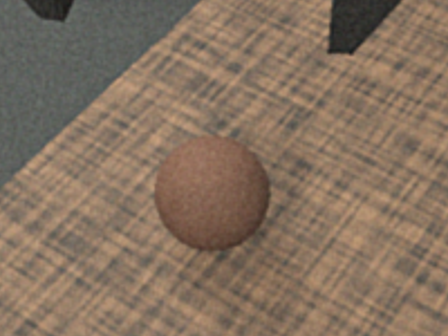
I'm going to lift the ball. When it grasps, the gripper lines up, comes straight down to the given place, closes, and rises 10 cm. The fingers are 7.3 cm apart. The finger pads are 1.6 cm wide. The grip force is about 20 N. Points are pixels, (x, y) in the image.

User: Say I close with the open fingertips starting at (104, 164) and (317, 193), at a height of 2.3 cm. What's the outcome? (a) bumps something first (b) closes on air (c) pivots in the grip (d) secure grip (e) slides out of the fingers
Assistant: d
